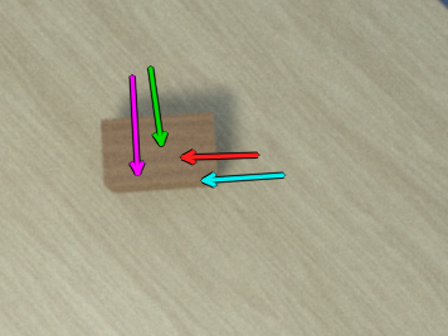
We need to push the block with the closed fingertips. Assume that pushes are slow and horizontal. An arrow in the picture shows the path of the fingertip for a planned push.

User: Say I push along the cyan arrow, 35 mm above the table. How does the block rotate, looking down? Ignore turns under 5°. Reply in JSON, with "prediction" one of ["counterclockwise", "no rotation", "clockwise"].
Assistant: {"prediction": "clockwise"}
